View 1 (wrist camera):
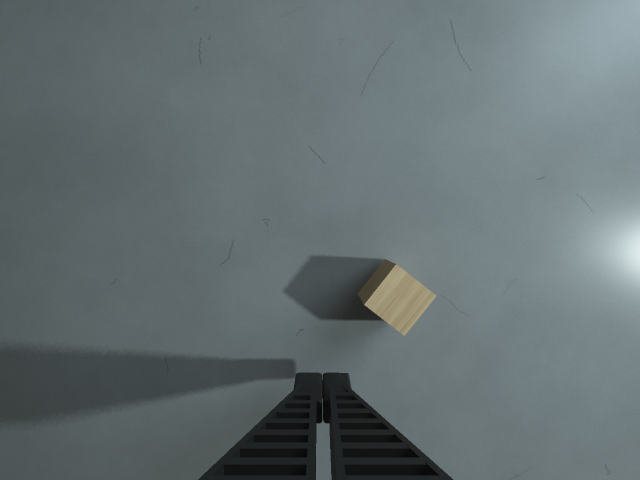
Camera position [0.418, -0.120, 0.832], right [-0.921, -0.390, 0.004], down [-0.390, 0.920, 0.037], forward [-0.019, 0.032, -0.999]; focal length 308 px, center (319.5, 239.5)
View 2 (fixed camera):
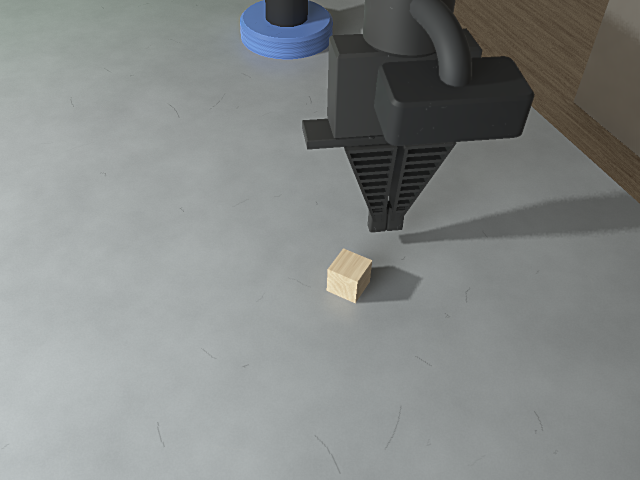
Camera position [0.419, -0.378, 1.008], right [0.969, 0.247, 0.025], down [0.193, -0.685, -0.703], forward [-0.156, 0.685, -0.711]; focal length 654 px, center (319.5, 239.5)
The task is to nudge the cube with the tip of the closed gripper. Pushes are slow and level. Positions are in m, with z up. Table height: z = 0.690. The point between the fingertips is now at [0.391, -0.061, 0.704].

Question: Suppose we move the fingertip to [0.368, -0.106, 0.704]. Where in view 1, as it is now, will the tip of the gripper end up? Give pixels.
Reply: [414, 305]

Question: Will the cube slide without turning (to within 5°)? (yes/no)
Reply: no

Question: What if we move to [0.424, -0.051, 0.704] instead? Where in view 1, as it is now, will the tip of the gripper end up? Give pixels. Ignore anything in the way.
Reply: [241, 375]

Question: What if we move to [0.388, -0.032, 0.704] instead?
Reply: [300, 446]
